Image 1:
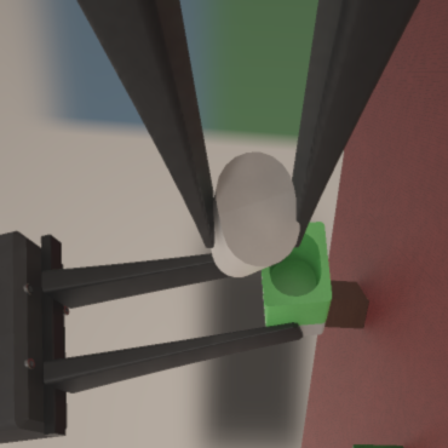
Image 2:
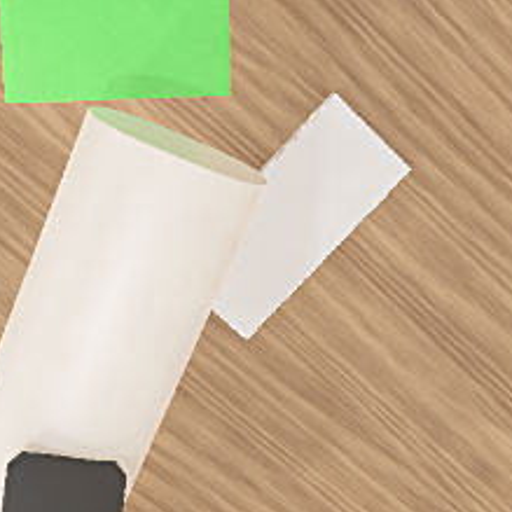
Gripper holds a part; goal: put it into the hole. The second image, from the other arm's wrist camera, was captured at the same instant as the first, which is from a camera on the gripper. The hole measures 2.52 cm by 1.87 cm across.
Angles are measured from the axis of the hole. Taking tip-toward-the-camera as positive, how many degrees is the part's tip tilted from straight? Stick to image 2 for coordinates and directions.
7.3 degrees
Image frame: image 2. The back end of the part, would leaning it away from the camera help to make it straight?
No
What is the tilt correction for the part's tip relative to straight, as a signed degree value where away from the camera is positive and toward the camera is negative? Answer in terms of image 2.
+7.3°
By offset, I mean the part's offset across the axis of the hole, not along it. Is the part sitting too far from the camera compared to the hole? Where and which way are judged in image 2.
No
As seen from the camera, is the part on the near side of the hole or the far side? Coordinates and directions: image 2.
near
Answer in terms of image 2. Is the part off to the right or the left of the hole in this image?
The right
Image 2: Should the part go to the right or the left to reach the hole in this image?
The left
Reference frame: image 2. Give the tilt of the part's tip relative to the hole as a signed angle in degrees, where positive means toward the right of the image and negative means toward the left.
+23.7°
